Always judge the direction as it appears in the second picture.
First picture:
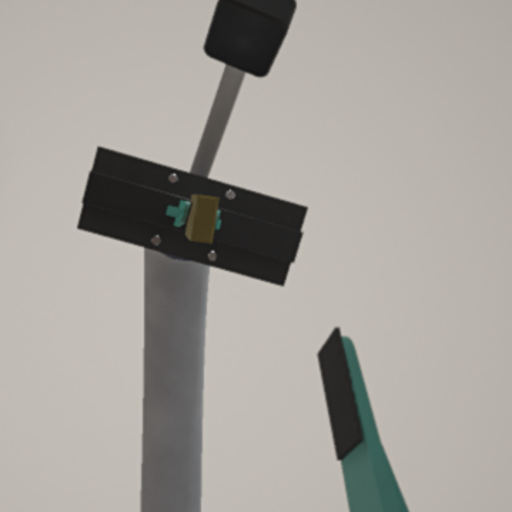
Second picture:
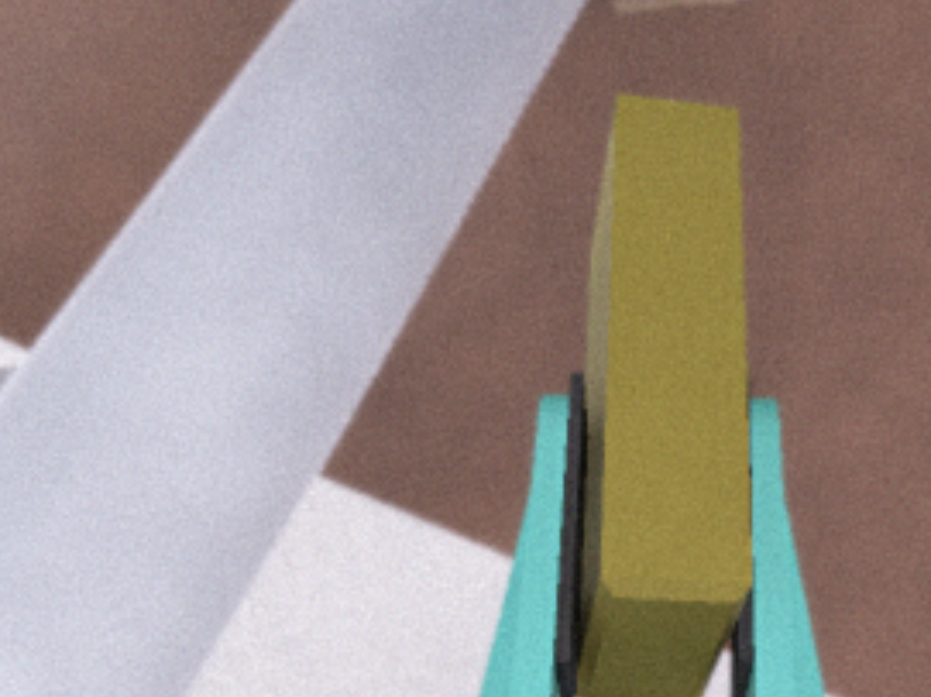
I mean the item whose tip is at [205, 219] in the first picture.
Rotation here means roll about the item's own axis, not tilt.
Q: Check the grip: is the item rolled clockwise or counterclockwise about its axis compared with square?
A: Clockwise

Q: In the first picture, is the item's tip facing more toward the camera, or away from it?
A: Toward

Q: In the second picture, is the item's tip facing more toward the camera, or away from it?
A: Away

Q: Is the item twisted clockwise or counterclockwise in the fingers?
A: Clockwise
